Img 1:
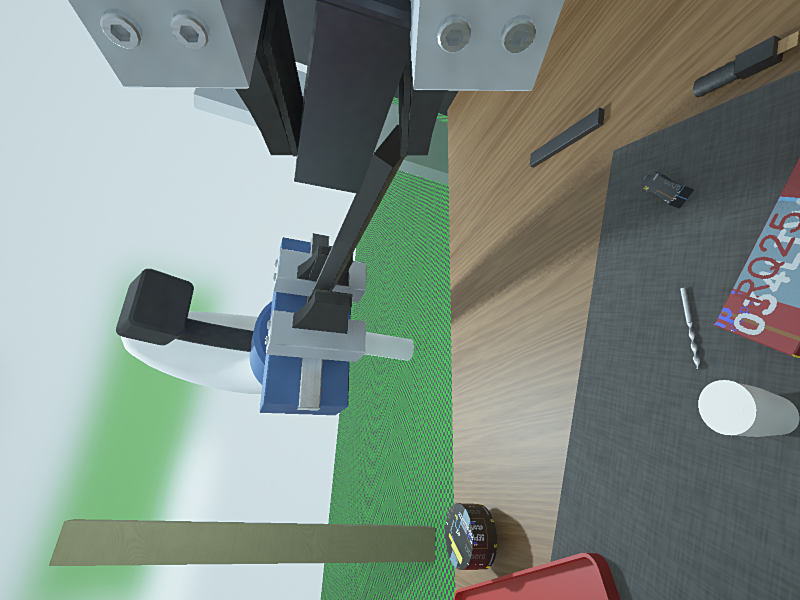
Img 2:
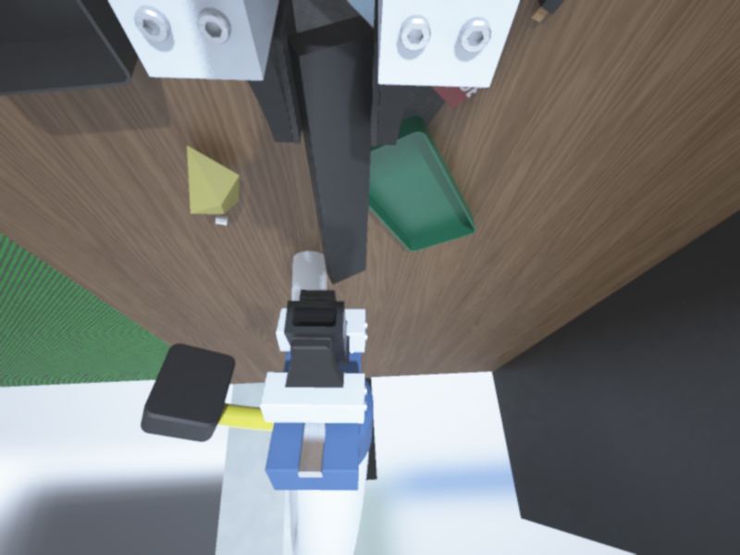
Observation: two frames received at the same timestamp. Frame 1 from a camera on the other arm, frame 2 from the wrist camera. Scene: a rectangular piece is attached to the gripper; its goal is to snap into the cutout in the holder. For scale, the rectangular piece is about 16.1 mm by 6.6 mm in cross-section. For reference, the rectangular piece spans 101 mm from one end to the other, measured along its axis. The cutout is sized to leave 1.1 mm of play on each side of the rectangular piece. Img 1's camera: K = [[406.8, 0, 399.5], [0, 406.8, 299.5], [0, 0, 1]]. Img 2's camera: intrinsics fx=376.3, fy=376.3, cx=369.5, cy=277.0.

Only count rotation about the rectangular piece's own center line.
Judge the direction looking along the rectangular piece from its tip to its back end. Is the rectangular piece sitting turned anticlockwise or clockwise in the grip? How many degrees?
clockwise, 28 degrees
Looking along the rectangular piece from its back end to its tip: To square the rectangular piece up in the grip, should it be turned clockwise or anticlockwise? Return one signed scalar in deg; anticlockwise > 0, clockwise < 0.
-28
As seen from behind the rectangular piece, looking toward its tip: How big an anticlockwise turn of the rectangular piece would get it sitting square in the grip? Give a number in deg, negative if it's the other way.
-28
